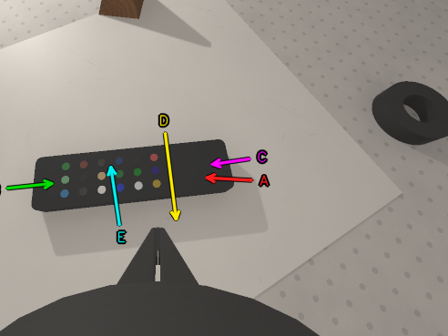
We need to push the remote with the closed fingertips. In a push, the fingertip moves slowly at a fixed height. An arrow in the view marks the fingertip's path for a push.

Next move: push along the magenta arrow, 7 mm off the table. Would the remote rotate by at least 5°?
No
